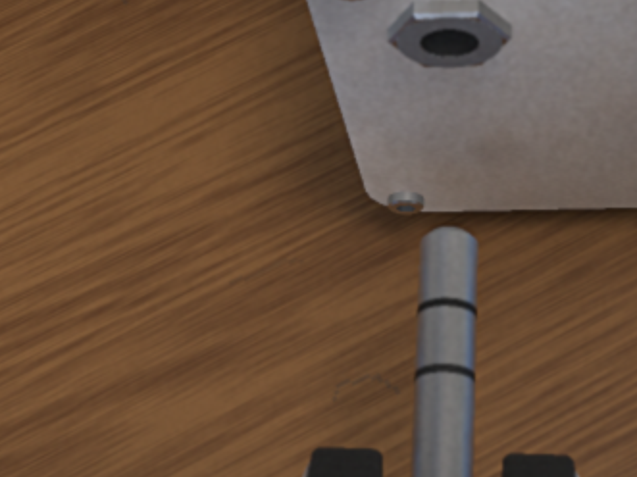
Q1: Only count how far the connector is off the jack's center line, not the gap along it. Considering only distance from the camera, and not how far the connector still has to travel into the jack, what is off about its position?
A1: It is too far from the camera
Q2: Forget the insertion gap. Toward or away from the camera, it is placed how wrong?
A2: Too far away from the camera
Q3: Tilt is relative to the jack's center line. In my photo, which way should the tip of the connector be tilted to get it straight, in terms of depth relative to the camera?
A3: Toward the camera
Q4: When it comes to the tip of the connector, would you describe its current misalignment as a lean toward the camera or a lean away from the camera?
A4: Away
